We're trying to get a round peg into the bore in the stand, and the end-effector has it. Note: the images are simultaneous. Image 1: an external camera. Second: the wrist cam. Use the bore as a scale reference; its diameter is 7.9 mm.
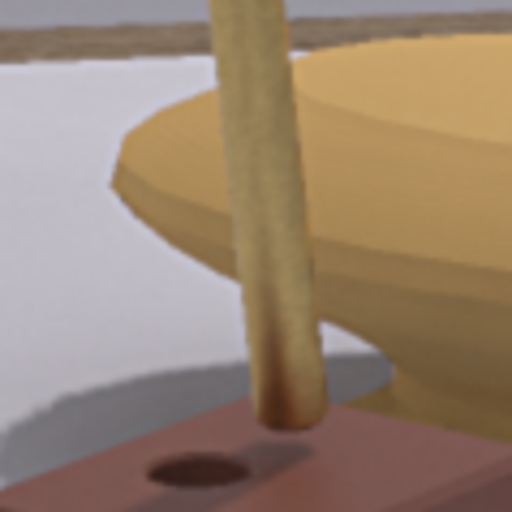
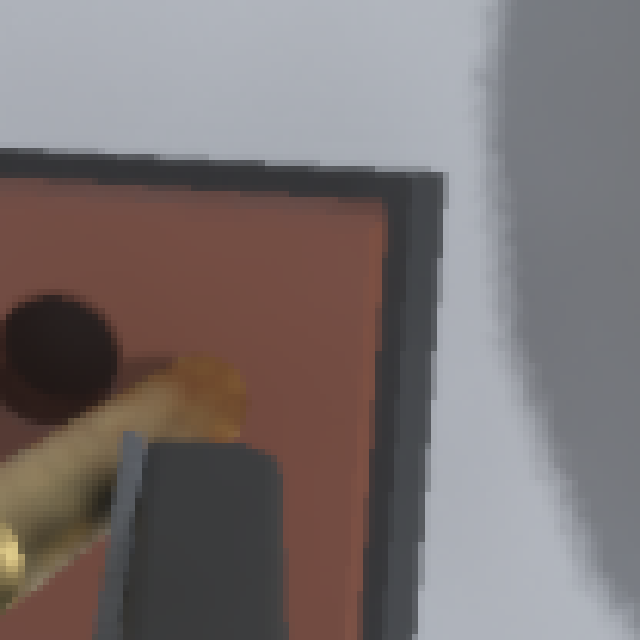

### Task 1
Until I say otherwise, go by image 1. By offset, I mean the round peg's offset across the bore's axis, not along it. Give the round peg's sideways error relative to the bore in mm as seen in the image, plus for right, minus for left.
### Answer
+7.2 mm

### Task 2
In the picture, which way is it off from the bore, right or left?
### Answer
right

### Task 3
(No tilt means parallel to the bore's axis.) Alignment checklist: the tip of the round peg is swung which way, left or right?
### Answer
right

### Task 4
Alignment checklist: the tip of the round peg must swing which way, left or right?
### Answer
left

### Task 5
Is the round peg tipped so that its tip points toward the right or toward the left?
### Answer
Its tip points toward the right.

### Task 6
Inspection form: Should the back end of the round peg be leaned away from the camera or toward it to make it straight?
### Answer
The back end should be leaned 6.4° away from the camera.

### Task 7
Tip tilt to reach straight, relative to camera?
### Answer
6.4° toward the camera.

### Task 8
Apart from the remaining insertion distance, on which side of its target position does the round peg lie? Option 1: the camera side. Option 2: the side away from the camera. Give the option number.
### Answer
2

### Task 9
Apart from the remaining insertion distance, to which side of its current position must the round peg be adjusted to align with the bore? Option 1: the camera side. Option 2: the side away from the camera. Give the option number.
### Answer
1
